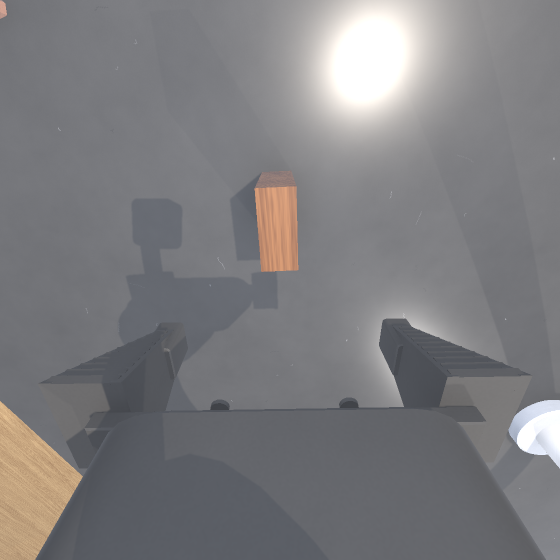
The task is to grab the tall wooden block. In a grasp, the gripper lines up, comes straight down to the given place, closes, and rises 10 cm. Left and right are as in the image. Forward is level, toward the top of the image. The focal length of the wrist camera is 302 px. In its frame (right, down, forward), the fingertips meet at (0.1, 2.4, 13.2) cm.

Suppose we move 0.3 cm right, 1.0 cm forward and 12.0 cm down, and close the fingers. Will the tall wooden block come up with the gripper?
Yes

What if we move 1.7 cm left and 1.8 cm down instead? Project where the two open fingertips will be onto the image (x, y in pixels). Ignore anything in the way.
(162, 314) and (335, 311)

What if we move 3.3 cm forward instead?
(174, 267) and (392, 263)
